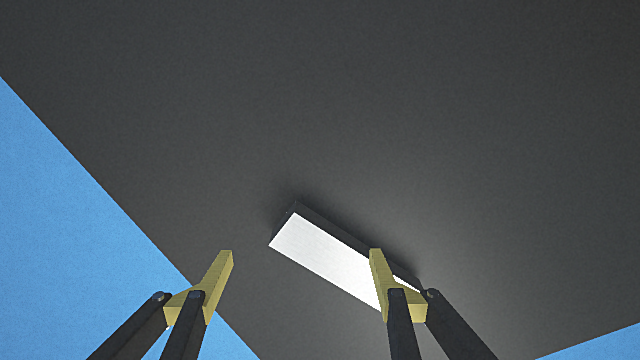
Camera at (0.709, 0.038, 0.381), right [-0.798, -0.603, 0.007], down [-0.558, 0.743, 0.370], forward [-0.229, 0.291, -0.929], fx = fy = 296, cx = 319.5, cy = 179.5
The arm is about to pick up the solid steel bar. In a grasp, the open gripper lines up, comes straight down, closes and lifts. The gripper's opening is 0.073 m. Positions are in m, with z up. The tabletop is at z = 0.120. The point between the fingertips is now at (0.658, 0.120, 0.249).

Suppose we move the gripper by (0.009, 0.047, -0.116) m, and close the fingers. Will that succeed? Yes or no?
No

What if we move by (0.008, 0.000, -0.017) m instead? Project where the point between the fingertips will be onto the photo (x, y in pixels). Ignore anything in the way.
(291, 232)

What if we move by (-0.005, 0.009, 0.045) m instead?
(291, 346)
